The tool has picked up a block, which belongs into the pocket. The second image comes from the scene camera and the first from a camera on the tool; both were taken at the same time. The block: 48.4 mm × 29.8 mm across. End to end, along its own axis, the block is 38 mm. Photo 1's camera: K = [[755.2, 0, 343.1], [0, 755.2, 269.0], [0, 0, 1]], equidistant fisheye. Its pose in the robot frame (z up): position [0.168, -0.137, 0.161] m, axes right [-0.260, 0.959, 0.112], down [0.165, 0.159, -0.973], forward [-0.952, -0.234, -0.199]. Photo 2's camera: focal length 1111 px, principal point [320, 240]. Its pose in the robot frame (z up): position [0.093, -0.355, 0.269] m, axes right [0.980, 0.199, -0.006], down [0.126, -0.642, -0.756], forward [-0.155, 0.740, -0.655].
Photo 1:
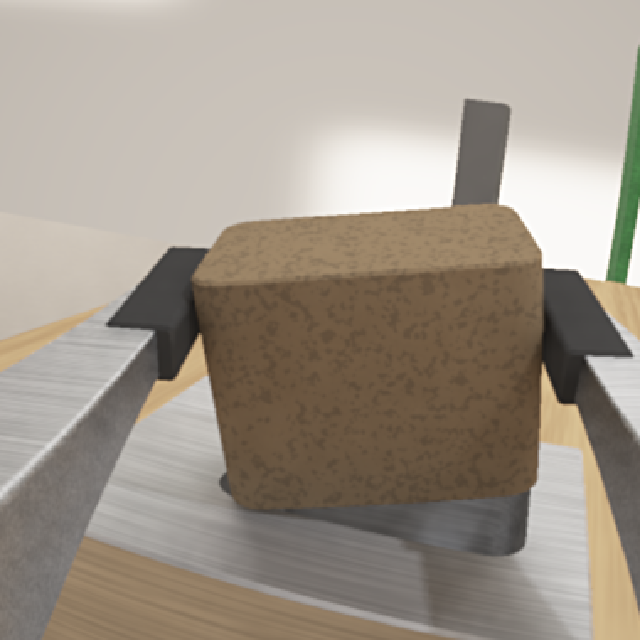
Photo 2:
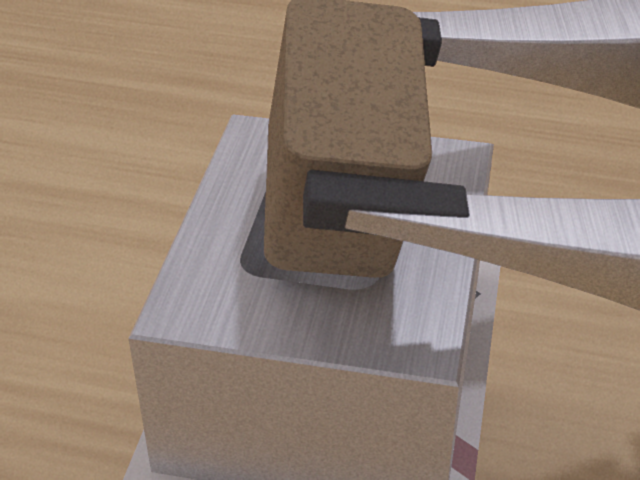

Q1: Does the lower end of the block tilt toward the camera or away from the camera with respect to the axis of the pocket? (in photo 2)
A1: away
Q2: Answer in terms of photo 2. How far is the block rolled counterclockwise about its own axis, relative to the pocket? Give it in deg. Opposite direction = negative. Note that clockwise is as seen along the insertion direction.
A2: 13
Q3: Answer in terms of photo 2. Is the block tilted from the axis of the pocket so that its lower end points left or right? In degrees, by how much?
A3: 9° left
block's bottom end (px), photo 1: [384, 452]
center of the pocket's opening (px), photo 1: [382, 484]
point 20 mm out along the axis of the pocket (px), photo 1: [398, 376]
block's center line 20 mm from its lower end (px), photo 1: [375, 345]
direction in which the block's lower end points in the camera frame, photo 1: [0.09, 0.94, 0.34]
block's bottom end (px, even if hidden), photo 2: [329, 191]
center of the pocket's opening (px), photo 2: [326, 211]
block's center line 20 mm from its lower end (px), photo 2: [343, 133]
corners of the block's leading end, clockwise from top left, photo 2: [270, 113], [385, 124], [394, 278], [265, 268]
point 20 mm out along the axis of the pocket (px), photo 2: [326, 143]
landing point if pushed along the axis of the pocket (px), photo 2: [329, 213]
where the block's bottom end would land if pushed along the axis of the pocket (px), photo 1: [379, 486]
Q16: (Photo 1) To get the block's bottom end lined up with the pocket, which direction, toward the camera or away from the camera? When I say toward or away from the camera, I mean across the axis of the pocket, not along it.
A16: away
